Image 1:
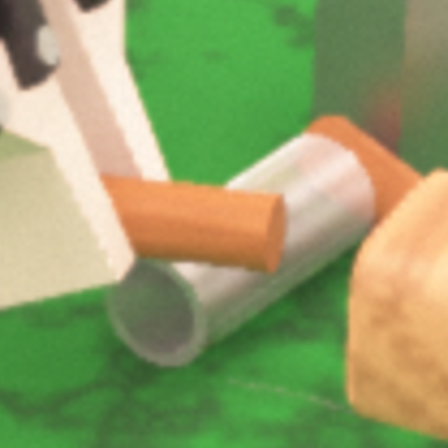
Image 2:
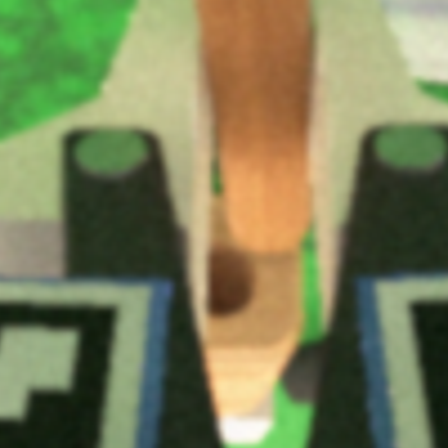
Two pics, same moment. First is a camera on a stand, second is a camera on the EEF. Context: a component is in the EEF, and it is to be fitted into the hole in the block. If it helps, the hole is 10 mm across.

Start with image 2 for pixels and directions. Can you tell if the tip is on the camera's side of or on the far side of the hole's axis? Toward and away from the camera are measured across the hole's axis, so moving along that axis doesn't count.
far side
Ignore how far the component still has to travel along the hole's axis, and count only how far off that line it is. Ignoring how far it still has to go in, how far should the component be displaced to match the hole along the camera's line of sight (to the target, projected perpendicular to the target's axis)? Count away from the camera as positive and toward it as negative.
-2.8 mm
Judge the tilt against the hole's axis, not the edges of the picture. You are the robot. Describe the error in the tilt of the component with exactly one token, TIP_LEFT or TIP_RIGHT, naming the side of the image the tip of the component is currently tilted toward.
TIP_RIGHT
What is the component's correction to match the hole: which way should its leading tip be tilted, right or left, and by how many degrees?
Left, 10.6 degrees
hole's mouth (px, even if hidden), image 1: (397, 272)
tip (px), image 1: (276, 234)
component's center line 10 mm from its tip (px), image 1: (191, 223)
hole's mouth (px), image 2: (217, 279)
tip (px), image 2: (269, 214)
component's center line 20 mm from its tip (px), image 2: (262, 120)
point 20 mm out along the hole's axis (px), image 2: (236, 216)
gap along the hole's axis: 16.9 mm
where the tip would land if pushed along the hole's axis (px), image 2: (250, 268)
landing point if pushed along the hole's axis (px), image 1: (410, 269)
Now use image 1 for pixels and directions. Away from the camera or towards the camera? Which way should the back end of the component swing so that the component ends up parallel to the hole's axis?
away
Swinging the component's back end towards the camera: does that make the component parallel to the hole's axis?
no
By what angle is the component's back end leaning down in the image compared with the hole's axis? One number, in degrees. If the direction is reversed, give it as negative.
7.8
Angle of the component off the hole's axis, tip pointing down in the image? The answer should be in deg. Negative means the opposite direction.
-7.8
